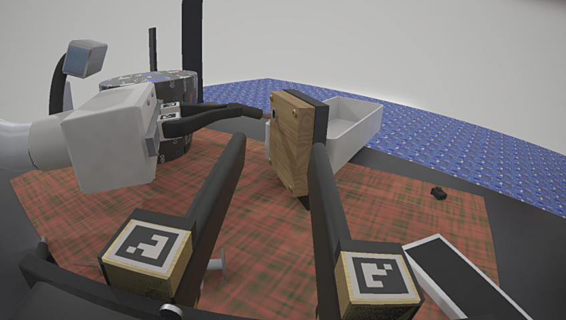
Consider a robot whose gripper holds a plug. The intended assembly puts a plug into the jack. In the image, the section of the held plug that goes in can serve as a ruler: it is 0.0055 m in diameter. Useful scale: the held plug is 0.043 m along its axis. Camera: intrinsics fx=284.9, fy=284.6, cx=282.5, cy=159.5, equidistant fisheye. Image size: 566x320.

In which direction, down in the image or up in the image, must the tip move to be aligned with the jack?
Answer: up
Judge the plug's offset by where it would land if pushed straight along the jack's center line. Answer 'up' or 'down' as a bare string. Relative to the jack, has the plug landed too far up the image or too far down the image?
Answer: down
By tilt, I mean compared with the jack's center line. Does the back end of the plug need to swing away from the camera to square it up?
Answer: Yes
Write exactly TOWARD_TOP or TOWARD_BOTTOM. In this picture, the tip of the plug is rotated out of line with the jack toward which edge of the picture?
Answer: TOWARD_BOTTOM
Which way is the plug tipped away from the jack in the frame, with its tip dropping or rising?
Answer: dropping
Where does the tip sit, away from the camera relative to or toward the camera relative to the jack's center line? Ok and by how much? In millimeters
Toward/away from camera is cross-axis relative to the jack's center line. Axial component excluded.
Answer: Can't tell exactly from this view: somewhere between 3.0 mm toward and 10.0 mm away. A closer look or another angle would help.
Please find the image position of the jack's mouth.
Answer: (273, 113)
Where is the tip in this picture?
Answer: (269, 116)
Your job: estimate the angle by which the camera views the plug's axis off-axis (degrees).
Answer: 56 deg
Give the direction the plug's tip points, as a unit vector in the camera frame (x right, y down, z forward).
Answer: [0.78, 0.12, 0.62]
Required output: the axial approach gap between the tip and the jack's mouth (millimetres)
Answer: 3.8 mm
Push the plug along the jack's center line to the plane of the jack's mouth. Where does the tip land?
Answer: (273, 116)
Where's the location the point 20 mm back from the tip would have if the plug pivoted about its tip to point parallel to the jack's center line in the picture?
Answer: (248, 118)
